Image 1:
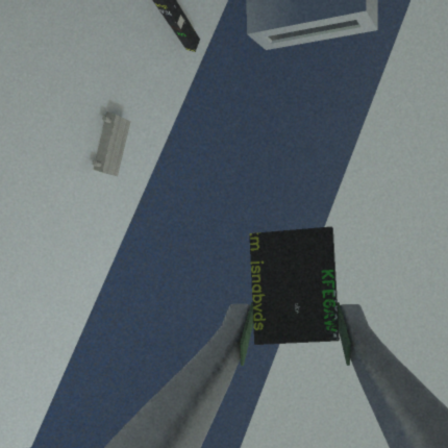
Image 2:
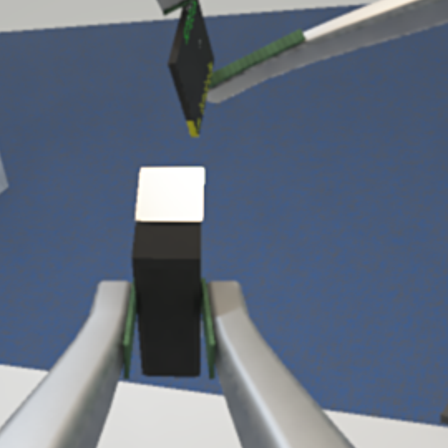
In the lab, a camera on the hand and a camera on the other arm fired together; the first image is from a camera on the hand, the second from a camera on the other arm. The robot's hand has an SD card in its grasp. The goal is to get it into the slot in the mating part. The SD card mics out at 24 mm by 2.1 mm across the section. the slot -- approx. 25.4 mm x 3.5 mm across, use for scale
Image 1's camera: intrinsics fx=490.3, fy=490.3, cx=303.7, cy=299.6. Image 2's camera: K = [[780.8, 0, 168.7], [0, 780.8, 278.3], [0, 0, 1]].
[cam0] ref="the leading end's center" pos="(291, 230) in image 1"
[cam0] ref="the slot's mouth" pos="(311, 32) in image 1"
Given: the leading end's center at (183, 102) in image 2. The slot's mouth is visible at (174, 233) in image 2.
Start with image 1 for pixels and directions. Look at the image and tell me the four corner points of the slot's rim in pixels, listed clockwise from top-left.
(266, 37), (355, 20), (359, 26), (272, 42)
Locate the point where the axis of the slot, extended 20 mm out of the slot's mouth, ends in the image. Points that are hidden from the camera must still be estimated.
(311, 108)
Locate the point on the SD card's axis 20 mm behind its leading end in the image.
(294, 300)
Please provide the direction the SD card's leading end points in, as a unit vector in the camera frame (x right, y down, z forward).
[-0.05, -1.00, 0.06]
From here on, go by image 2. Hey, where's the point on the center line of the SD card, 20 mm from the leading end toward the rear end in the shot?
(195, 52)
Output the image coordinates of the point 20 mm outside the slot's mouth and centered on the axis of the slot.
(177, 167)
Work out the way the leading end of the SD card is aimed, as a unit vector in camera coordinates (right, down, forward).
[-0.16, 0.80, -0.58]
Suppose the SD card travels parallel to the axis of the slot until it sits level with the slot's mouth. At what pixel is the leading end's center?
(175, 255)
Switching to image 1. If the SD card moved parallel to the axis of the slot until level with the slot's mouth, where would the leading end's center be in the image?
(289, 36)
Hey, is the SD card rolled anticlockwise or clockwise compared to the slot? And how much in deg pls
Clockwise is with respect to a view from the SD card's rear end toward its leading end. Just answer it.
13° clockwise
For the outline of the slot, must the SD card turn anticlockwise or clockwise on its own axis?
anticlockwise
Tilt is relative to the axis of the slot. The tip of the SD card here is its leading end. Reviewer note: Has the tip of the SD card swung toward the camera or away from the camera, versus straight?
The tip has swung 9° away from the camera.
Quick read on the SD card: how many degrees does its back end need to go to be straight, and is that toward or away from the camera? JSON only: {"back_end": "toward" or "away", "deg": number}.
{"back_end": "away", "deg": 9}
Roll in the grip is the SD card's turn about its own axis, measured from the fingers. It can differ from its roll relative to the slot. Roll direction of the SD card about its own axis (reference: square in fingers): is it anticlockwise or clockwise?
anticlockwise
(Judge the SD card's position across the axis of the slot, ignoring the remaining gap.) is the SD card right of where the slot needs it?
no
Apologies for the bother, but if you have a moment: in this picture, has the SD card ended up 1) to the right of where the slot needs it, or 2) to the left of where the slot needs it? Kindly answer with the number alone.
2
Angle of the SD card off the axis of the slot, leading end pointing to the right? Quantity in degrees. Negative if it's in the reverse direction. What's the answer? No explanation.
-3
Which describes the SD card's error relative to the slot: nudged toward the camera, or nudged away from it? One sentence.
It's nudged away from the camera.
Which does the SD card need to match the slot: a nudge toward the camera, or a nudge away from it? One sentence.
It needs a nudge toward the camera.
